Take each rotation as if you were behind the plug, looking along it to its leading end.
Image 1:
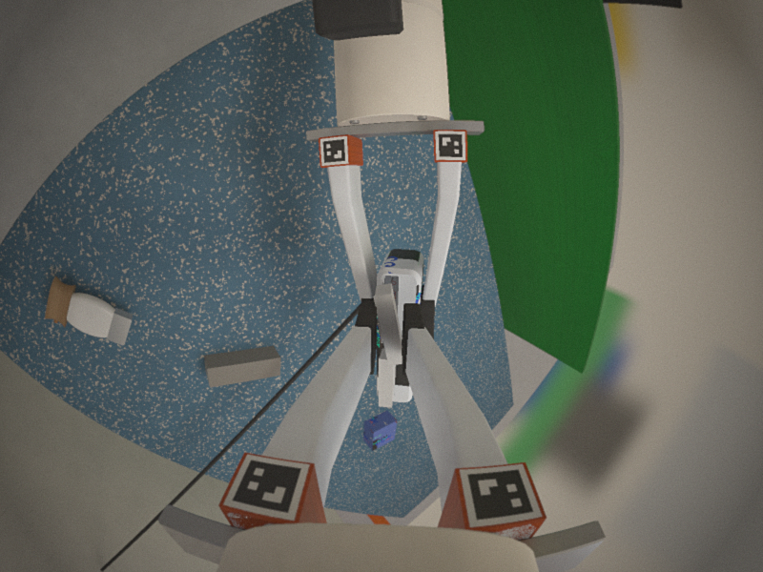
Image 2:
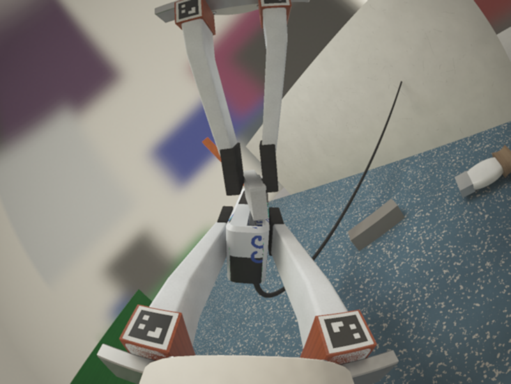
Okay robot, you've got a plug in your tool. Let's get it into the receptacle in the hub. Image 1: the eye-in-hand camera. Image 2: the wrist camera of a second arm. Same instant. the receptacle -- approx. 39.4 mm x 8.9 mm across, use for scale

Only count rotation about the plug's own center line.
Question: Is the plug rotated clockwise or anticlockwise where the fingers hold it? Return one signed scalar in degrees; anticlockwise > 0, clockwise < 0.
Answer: 12

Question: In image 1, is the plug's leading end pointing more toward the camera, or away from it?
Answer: away

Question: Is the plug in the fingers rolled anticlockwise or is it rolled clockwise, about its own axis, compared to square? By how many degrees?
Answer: 12 degrees anticlockwise

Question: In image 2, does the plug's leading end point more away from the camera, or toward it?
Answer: away
